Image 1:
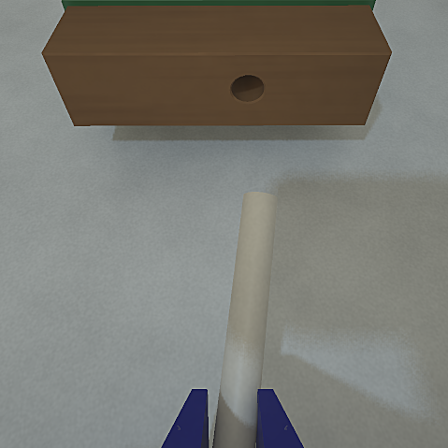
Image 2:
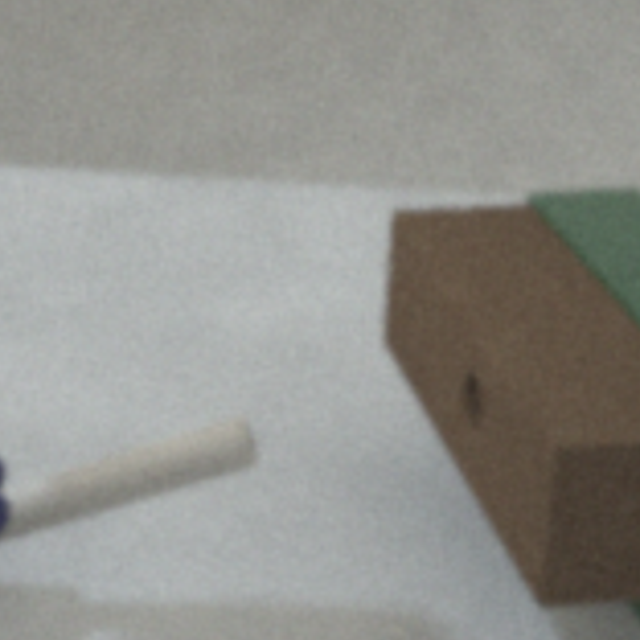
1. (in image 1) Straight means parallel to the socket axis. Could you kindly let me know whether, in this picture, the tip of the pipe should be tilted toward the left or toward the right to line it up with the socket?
The tip should be tilted toward the left.
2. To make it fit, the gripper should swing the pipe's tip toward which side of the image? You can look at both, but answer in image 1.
Left
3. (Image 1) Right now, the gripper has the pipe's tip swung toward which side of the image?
Right
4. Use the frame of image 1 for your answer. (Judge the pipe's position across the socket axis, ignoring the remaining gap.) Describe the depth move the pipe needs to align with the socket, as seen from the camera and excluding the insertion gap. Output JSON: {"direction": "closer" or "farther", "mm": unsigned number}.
{"direction": "closer", "mm": 3}
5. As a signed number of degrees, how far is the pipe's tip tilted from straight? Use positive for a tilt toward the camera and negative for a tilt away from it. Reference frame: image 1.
+19°
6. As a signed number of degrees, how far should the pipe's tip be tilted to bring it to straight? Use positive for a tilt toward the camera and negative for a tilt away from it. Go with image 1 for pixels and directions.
-19°
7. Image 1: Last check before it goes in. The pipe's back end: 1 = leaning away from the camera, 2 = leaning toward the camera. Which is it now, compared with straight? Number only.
1
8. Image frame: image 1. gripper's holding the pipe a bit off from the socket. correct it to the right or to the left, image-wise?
to the left
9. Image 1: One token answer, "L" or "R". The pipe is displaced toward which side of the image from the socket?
R
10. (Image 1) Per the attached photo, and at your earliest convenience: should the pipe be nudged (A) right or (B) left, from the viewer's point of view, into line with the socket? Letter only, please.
B
